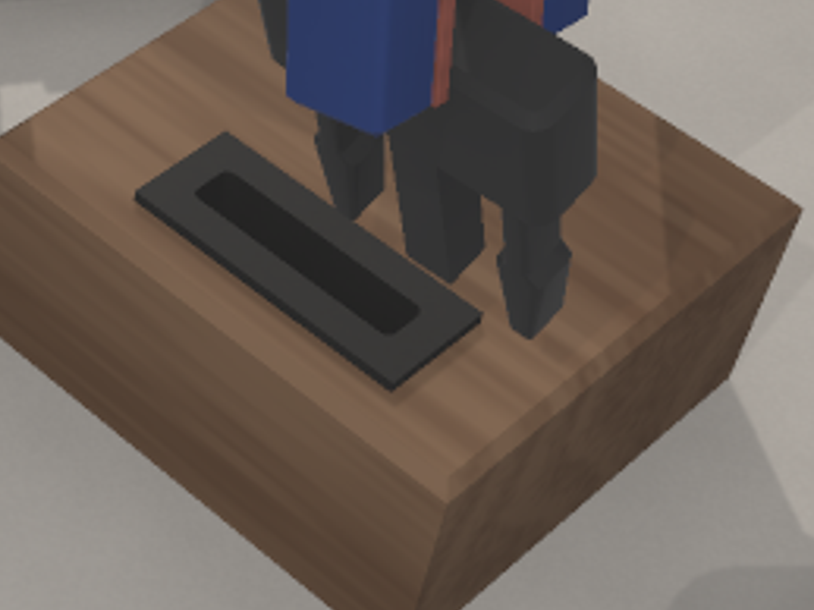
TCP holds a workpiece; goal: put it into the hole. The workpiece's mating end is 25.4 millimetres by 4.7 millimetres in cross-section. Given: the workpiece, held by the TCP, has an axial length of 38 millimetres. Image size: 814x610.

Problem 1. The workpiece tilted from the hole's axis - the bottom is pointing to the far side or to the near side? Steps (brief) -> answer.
If it were straight, the workpiece would be seen about 46° from end-on
It's seen about 30° from end-on
Its top leans 46 - 30 = 16° to the near side, so its bottom points to the far side
So: Far side

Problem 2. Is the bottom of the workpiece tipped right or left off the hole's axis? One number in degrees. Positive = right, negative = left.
11

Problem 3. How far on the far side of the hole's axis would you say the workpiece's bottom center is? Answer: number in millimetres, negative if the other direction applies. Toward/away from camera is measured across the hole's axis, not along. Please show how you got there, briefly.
Bottom at (446, 254), hole at (305, 250)
Gap along the axis ≈ 12.7 mm
Pushed straight in, it lands at (421, 348)
Its miss has a component of 71.9 px to the near side
Scale that way ≈ 7.55 px/mm
Offset = 71.9 / 7.55 = 9.5 mm
So: -9.5

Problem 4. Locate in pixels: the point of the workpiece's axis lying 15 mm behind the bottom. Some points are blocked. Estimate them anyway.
(435, 164)

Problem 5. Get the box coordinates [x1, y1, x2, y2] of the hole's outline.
[190, 168, 425, 338]

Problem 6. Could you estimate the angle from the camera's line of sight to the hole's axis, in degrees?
45

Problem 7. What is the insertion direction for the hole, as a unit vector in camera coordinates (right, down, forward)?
[-0.03, 0.62, 0.79]

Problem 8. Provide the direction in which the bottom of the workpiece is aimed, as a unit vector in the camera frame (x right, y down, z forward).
[0.24, 0.41, 0.88]

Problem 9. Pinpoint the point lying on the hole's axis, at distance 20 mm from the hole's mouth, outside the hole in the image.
(335, 95)

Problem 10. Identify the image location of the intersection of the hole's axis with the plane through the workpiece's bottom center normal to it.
(323, 155)
